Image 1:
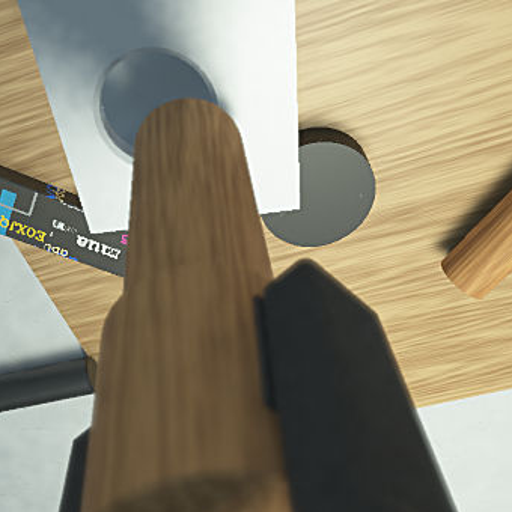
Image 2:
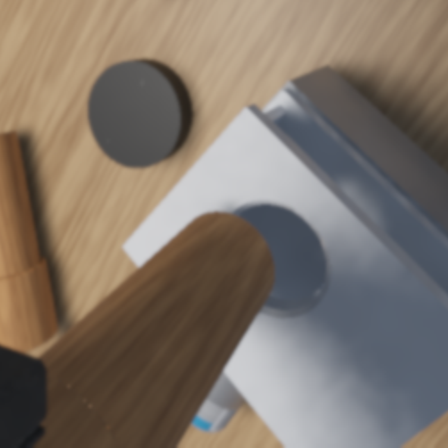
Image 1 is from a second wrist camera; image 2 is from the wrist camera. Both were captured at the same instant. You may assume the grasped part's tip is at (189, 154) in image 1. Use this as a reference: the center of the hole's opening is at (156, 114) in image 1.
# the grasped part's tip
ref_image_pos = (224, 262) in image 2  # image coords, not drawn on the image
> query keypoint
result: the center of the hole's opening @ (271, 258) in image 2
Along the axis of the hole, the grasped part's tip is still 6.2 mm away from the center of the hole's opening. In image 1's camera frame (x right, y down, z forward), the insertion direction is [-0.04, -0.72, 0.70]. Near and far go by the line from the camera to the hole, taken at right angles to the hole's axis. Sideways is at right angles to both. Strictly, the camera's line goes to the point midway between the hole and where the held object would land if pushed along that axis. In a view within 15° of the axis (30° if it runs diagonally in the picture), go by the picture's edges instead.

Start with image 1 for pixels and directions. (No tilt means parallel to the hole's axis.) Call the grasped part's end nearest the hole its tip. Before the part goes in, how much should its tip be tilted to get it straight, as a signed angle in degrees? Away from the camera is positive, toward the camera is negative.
-2°

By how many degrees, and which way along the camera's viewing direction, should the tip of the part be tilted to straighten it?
2° toward the camera

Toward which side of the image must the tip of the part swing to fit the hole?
Right

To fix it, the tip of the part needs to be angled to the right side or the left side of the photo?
It needs to be angled to the right side.

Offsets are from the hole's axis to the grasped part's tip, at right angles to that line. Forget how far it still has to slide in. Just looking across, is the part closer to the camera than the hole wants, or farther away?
farther away

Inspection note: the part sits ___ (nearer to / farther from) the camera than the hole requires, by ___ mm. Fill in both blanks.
Farther from, 5.4 mm

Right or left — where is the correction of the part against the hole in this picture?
Left

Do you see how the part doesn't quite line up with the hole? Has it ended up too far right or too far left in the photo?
It's ended up too far right.
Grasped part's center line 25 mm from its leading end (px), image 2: (173, 323)
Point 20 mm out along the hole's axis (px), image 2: (240, 299)
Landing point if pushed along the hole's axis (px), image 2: (234, 251)
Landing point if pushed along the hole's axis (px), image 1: (189, 140)

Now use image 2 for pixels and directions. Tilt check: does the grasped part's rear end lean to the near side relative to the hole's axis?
No
